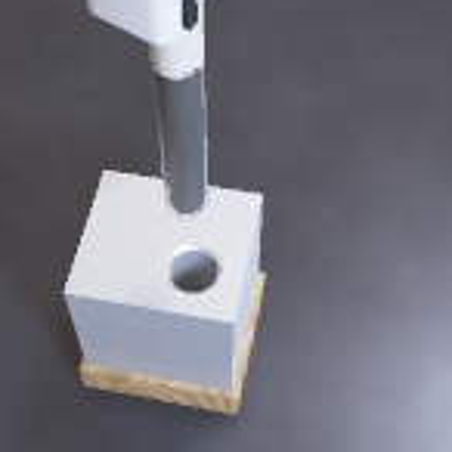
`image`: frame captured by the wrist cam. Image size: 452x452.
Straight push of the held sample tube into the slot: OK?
Yes. It's lined up and straight, so slide it straight in.
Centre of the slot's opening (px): (193, 269)
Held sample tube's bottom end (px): (187, 202)
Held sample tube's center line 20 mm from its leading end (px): (183, 137)
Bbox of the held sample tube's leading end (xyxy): [168, 187, 206, 218]
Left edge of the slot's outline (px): (167, 270)
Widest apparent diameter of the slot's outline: 50 px
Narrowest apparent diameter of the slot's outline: 42 px
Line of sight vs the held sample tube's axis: 36.3°
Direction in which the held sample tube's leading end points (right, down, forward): [0.06, 0.44, 0.89]
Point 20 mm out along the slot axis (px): (189, 217)
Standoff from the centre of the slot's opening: 24.2 mm
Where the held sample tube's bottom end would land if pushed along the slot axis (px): (191, 266)
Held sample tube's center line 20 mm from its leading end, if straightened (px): (183, 137)
